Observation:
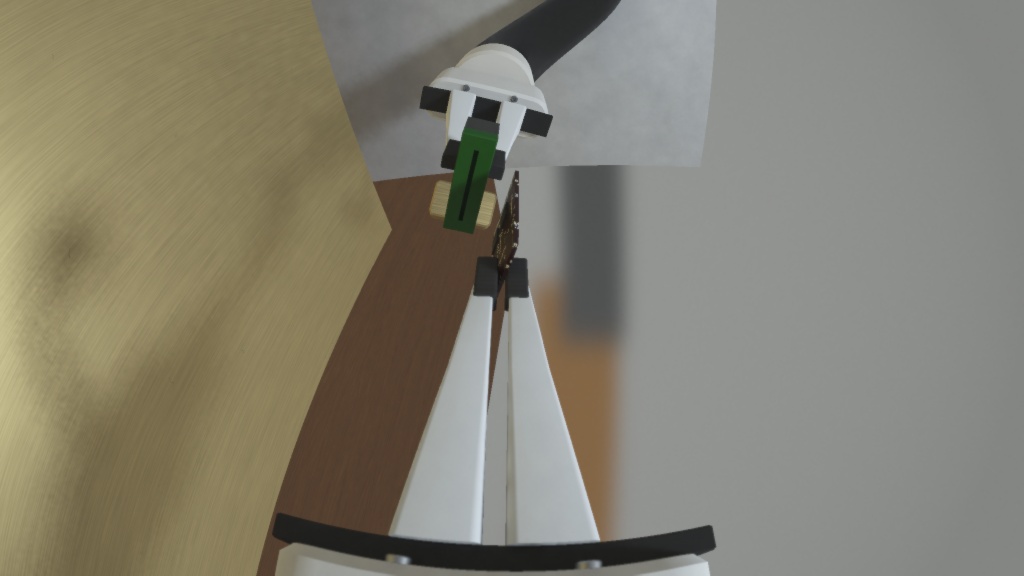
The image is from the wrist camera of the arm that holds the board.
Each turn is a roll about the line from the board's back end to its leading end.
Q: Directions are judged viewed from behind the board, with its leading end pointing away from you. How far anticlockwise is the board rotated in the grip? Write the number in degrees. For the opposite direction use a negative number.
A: -13
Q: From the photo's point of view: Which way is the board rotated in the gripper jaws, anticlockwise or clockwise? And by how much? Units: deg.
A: Clockwise, 13°
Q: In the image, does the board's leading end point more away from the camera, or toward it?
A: Away
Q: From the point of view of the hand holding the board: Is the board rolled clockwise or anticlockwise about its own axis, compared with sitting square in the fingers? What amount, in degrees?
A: Clockwise, 13°
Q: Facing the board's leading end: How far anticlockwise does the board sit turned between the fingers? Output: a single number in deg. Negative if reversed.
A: 13
